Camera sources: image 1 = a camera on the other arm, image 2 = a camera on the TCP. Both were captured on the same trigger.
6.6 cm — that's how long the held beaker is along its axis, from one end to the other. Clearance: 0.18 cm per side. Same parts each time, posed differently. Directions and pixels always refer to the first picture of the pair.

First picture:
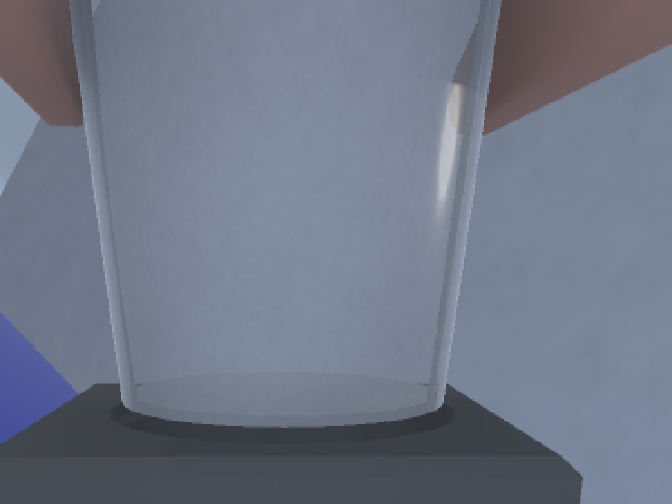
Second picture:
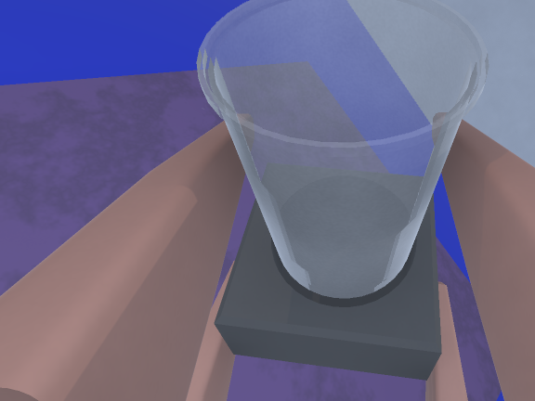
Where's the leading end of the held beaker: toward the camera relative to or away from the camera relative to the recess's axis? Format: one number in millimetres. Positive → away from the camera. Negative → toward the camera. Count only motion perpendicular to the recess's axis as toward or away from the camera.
0.0
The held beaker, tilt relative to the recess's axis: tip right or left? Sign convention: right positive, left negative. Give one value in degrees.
0
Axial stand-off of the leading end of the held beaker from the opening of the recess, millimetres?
1.4 mm

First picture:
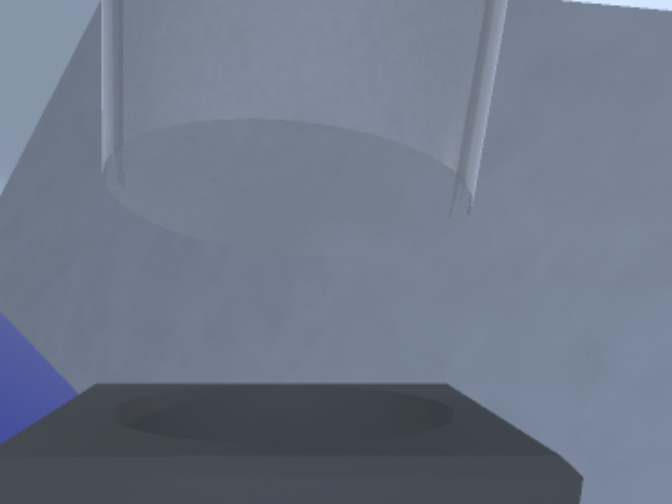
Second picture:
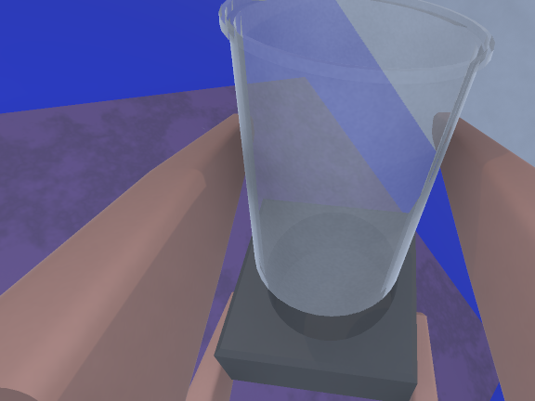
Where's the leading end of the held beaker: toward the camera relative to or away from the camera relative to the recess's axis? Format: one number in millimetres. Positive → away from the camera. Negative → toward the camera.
-5.7
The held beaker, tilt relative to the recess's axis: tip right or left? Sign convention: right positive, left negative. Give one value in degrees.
-5
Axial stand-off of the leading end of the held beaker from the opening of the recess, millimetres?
24.0 mm

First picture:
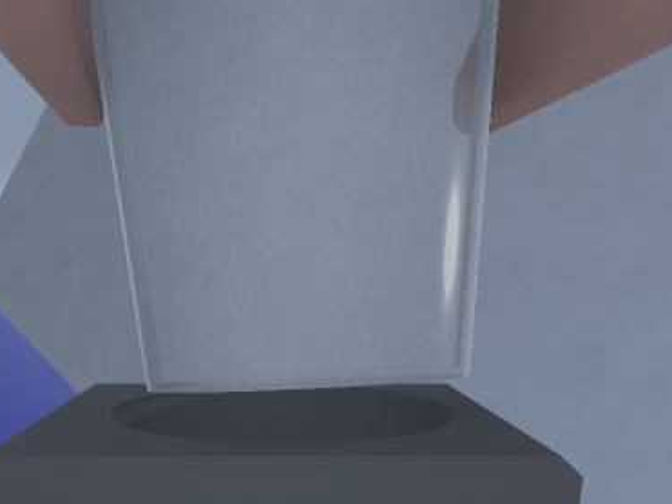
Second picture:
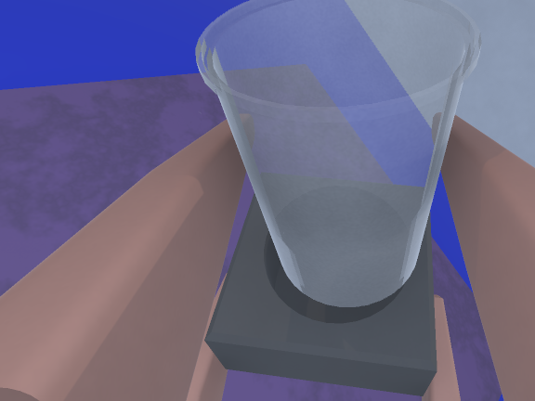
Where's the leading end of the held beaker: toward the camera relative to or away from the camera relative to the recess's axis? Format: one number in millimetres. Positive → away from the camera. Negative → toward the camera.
+0.6
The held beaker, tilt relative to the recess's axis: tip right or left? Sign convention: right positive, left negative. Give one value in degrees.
+3
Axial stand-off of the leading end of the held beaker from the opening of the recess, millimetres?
3.3 mm

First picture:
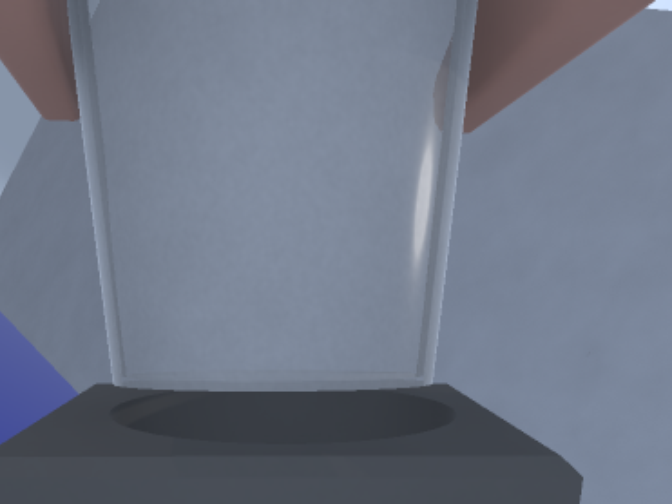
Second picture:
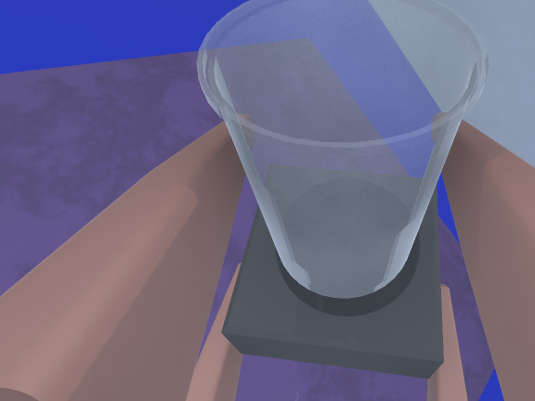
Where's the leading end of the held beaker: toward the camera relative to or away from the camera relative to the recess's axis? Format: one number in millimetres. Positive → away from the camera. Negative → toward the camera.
+1.2
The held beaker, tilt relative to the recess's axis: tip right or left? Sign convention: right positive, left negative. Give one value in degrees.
0
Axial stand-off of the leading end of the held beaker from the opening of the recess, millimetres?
3.2 mm

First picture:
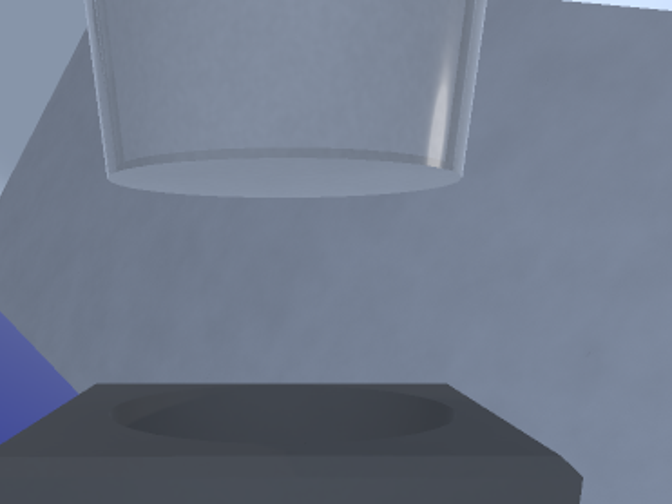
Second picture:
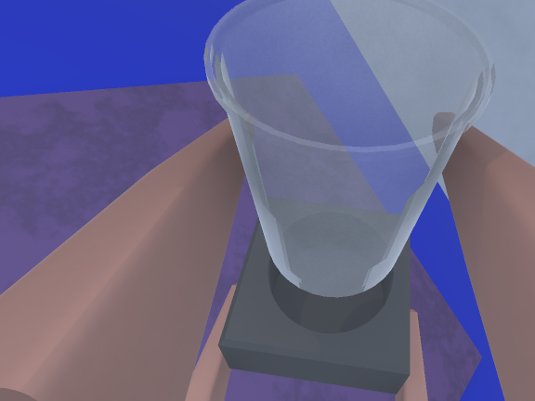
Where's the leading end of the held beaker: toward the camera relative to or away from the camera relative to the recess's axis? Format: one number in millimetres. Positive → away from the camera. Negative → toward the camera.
-1.0
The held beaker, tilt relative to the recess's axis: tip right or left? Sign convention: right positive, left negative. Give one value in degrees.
0
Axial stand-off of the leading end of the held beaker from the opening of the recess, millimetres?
26.6 mm
